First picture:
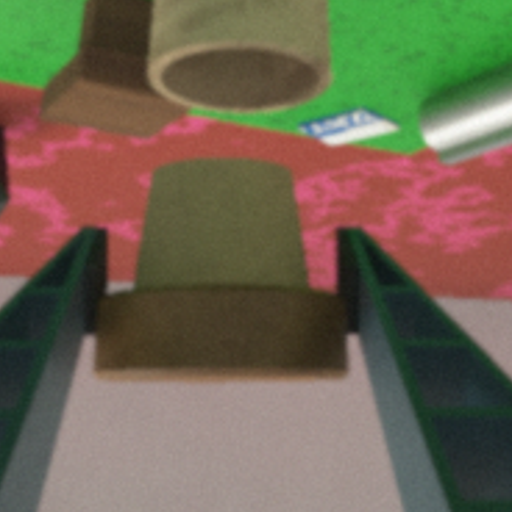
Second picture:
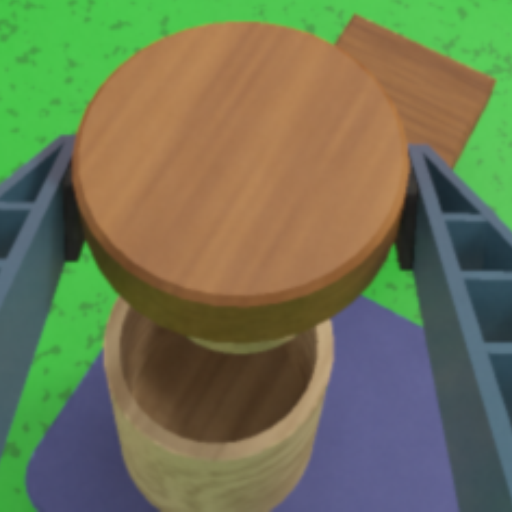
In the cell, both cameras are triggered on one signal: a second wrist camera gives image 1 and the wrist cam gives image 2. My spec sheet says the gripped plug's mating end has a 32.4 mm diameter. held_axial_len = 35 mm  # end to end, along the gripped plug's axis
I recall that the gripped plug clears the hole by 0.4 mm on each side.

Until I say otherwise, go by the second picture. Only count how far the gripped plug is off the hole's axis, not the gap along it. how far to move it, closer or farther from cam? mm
closer, 5 mm
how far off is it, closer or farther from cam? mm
farther, 5 mm
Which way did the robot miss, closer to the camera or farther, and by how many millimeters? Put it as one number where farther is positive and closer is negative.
+5 mm
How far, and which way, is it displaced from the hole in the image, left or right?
3 mm right
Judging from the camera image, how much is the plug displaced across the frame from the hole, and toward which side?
3 mm toward the right
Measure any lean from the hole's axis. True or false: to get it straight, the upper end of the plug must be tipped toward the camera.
True
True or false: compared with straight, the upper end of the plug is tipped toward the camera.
False
